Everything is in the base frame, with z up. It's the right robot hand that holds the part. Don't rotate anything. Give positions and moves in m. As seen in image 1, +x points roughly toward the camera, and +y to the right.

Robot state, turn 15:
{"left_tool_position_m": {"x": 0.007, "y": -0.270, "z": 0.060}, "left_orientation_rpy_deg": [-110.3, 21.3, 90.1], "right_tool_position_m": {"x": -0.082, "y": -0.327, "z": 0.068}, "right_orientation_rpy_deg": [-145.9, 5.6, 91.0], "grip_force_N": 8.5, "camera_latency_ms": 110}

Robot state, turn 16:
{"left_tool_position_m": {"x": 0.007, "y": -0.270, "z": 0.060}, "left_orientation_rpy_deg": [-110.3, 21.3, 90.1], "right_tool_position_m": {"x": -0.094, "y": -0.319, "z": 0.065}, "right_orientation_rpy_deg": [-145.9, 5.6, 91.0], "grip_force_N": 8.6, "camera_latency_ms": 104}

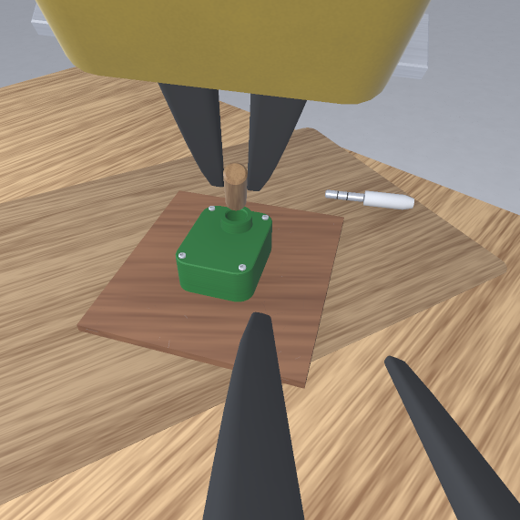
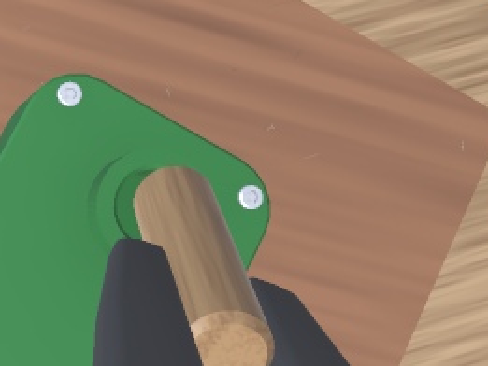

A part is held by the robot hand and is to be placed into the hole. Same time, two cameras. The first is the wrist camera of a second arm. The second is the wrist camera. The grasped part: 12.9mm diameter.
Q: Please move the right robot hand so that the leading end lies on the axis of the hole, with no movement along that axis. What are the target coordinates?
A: {"x": -0.093, "y": -0.319, "z": 0.065}
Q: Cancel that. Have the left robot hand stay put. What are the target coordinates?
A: {"x": 0.007, "y": -0.270, "z": 0.060}
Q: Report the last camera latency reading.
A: 104 ms
